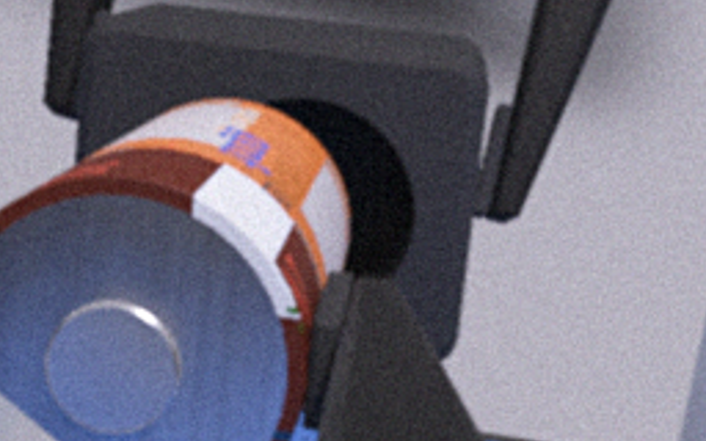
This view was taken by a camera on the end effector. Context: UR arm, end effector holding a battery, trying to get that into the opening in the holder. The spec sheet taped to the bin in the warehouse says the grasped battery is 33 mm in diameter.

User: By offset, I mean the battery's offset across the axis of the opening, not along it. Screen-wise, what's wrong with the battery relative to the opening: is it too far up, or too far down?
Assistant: It's too far up on the screen.
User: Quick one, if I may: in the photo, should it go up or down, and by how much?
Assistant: Down, 2.8 mm
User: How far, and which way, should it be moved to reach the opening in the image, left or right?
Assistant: 7.5 mm right
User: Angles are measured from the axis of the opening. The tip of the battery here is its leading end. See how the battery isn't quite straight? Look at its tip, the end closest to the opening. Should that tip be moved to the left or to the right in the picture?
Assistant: Right
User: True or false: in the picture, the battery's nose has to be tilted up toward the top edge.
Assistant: True
